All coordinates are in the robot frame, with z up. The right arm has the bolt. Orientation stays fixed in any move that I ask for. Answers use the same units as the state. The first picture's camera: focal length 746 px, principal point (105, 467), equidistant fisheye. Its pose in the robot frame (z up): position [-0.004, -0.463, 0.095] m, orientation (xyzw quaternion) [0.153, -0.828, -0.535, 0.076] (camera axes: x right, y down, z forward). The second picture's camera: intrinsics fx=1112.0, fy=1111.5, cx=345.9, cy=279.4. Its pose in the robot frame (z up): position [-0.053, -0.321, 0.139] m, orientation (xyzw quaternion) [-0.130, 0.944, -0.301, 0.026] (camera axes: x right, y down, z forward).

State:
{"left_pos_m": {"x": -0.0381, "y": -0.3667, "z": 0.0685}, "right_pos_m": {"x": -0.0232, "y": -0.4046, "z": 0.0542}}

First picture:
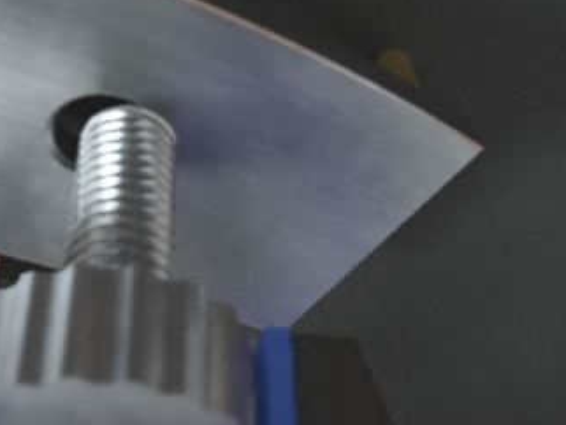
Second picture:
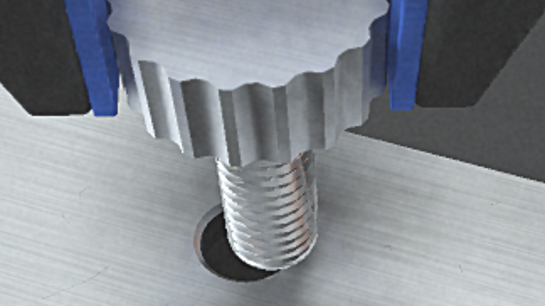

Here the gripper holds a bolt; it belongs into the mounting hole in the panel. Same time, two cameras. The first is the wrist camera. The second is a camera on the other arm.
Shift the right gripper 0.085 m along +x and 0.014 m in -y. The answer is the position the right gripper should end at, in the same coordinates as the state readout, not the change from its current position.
{"x": 0.0618, "y": -0.4186, "z": 0.0542}
